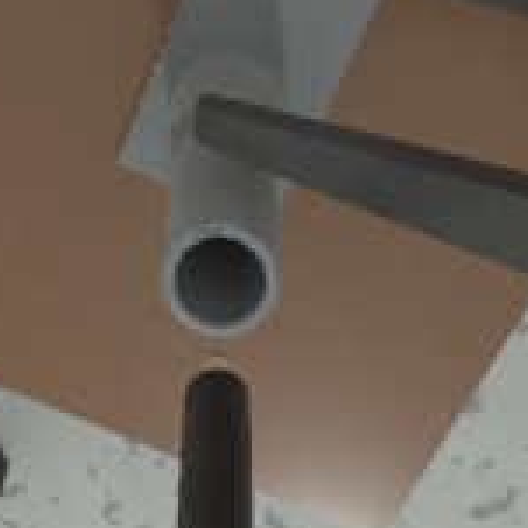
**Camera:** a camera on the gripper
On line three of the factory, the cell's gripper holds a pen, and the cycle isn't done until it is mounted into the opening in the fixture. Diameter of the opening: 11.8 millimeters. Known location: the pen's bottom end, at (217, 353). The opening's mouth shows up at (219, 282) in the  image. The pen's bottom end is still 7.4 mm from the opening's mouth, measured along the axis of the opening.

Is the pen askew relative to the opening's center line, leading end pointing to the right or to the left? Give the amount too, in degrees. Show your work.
Leading end at (217, 353)
30 mm back along its center line: (216, 465)
If it were straight, that would be at (211, 475)
The difference has a component of 3.7 px to the right
At about 9.1 px/mm, that's 3.7 / 9.1 = 0.4 mm
Its tail end leans asin(0.4 / 30) = 1° that way, so its leading end points to the left
=> 1° left

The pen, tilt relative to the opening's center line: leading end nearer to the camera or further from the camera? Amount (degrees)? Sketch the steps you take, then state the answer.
If it were straight, the pen would be seen about 26° from end-on
It's seen about 24° from end-on
Its tail end leans 26 - 24 = 2° nearer to the camera, so its leading end points further from the camera
=> 2° further

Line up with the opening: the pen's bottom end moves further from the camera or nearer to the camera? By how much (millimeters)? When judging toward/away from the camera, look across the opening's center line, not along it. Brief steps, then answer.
Leading end at (217, 353), opening at (219, 282)
Gap along the axis ≈ 7.4 mm
Pushed straight in, it lands at (219, 328)
Its miss has a component of 45.3 px further from the camera
Scale that way ≈ 7.27 px/mm
Offset = 45.3 / 7.27 = 6.2 mm
=> 6.2 mm nearer
